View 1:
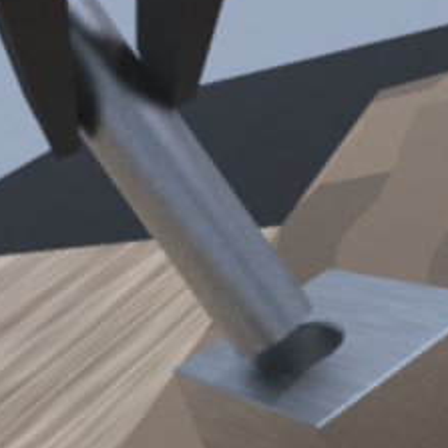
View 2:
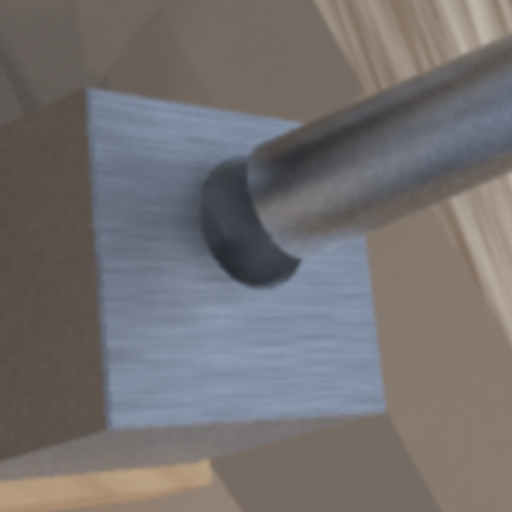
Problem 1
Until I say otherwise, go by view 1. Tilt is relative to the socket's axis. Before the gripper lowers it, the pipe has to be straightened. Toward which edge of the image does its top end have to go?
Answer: Right

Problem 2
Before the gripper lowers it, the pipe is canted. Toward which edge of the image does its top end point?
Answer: Left

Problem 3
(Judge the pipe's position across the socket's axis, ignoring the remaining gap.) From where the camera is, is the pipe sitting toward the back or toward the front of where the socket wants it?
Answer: back

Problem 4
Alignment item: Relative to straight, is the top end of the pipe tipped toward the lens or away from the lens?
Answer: The top end is tipped 8.8° away from the lens.

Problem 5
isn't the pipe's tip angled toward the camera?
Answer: yes

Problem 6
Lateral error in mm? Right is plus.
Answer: -2.4 mm

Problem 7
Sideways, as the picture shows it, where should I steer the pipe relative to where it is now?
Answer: Further right
